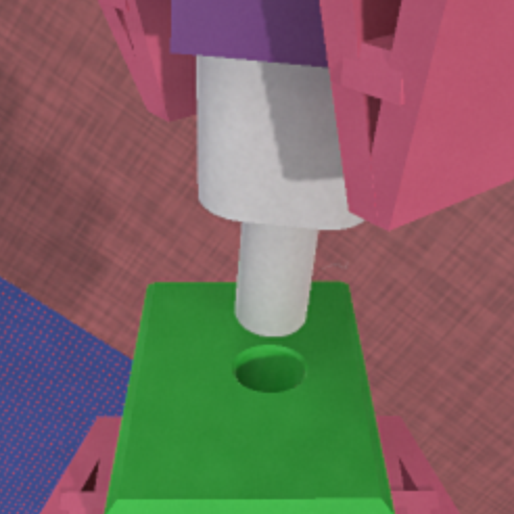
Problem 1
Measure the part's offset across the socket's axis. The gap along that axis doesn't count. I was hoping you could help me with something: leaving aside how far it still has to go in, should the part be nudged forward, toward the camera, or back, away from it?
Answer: back
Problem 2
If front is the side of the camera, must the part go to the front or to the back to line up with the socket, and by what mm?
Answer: To the back, 5.0 mm.
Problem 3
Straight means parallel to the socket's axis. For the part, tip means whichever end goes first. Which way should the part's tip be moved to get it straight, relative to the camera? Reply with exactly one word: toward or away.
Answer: toward
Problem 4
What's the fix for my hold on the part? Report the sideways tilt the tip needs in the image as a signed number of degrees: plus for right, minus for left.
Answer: 5°
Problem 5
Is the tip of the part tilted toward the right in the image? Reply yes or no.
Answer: no
